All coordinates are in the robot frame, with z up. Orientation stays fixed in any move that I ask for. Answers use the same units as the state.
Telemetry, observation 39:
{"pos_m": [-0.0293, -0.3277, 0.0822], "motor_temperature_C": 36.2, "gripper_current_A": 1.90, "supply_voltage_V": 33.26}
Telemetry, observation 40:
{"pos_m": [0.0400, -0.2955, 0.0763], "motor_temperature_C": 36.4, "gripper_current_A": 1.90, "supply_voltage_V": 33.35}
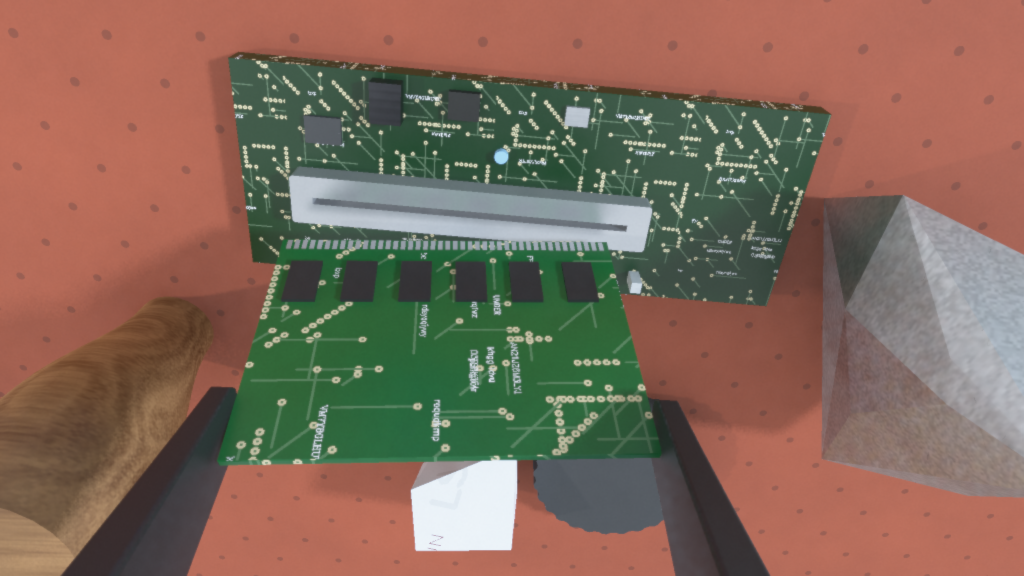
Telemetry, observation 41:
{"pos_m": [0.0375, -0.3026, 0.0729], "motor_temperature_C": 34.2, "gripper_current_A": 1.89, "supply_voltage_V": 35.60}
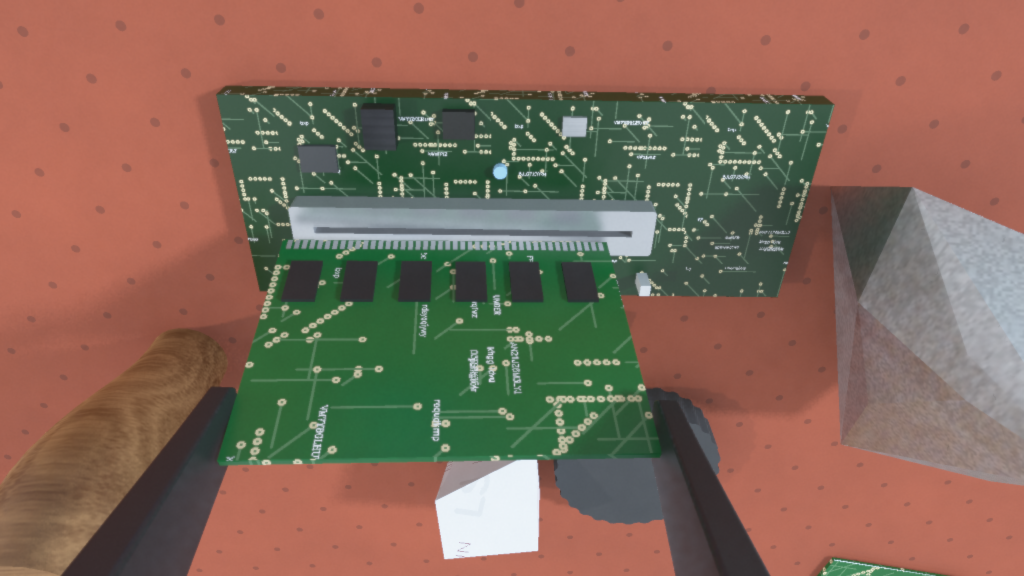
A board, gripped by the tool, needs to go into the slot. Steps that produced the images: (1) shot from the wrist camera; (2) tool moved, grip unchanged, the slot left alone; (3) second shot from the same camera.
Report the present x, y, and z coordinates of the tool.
[0.0375, -0.3026, 0.0729]
